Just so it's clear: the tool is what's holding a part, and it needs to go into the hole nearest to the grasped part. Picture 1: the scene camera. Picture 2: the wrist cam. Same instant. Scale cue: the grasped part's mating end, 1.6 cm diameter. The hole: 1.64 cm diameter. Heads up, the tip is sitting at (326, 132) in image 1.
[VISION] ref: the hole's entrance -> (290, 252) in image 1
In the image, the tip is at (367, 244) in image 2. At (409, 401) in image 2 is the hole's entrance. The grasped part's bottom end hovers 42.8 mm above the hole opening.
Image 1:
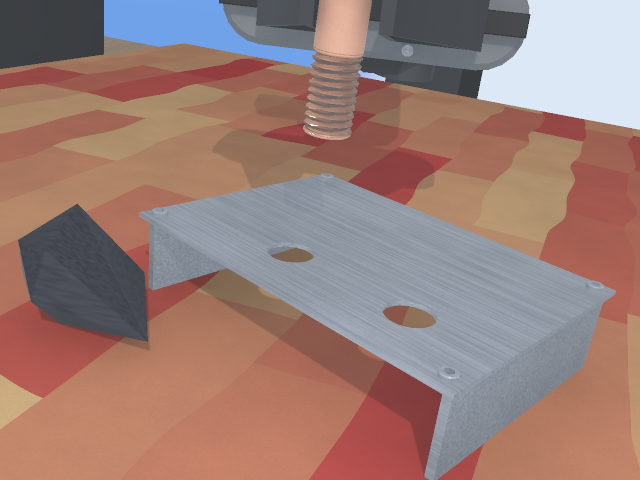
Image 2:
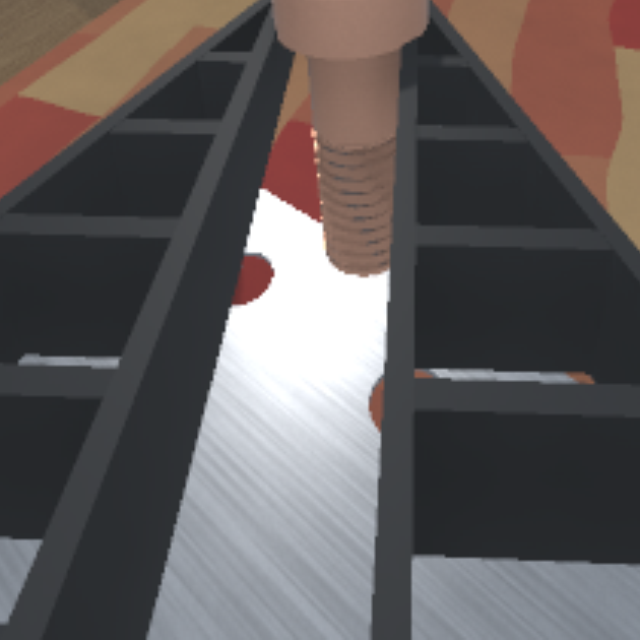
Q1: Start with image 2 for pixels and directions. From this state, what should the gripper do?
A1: Swing the part's top 3° toward the camera, pivoting on its tip. Shift the part 7 mm right and 1 mm away from the camera. Then guide it straight in.
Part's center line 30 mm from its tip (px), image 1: (340, 37)
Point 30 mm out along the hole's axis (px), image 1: (300, 168)
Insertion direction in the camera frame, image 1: [-0.12, 0.91, 0.39]
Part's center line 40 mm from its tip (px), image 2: (353, 46)
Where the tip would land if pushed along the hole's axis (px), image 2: (374, 410)
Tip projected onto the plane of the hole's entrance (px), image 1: (311, 253)
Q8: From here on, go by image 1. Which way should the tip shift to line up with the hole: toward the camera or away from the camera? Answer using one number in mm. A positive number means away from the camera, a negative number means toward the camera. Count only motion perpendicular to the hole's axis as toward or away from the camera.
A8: -1
